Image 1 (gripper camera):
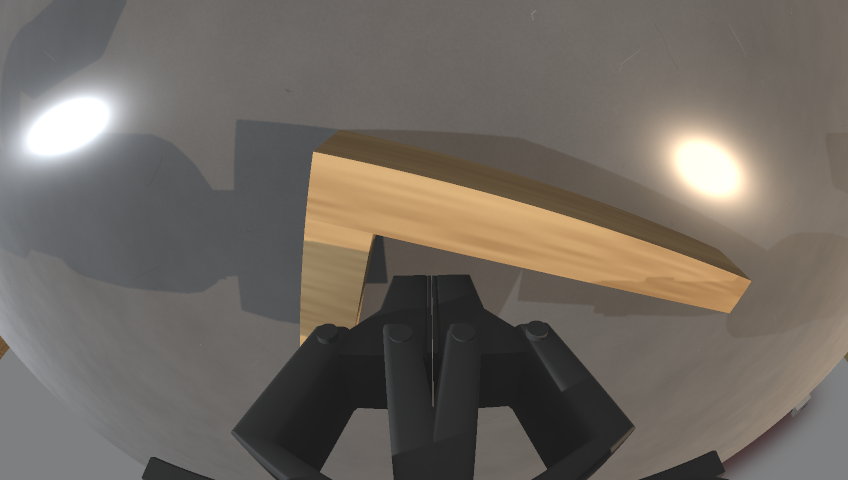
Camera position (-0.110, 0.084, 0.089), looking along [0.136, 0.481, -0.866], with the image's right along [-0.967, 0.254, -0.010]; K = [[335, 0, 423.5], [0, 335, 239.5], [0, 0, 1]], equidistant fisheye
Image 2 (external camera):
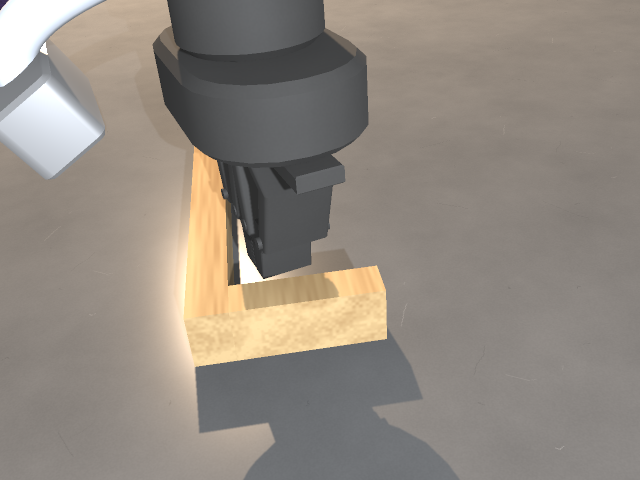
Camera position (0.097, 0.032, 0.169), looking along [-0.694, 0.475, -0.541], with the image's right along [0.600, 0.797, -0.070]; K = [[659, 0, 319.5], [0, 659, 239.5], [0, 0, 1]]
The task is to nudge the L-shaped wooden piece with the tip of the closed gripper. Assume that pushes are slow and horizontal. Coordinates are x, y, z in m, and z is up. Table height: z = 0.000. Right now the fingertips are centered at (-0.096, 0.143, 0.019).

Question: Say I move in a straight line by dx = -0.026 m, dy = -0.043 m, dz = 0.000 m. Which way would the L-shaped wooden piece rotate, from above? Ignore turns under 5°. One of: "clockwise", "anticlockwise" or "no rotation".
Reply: clockwise

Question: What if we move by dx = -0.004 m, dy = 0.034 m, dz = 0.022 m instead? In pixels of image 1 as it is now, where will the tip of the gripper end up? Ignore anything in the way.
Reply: (473, 431)

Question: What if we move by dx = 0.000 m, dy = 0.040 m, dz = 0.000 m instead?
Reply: (459, 386)

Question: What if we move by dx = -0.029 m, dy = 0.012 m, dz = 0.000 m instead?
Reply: (538, 313)

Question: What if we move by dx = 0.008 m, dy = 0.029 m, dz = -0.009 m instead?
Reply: (429, 352)
